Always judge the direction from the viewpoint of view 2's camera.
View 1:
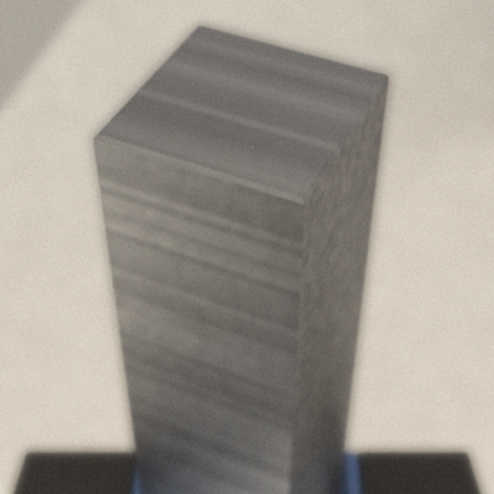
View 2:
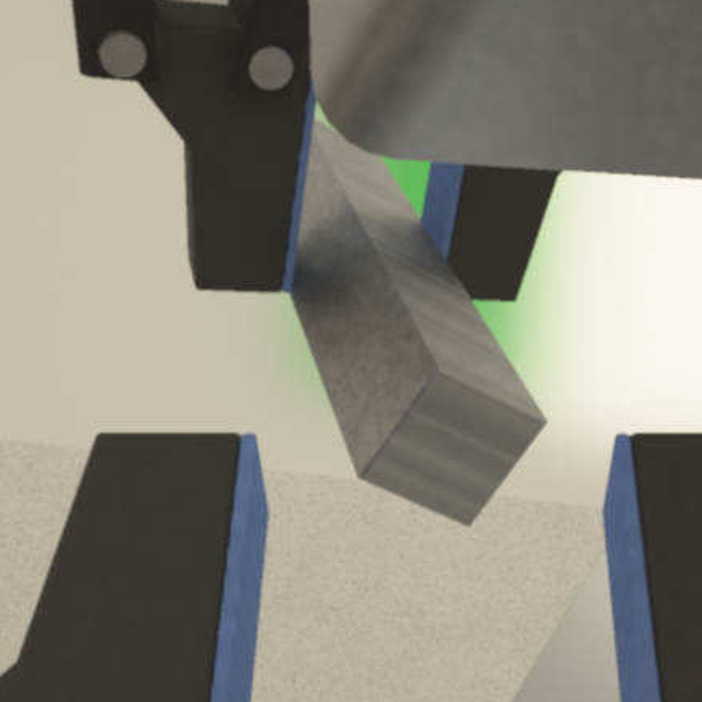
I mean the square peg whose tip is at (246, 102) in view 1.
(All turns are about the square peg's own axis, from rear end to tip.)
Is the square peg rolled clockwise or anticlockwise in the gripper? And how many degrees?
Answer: 26 degrees clockwise
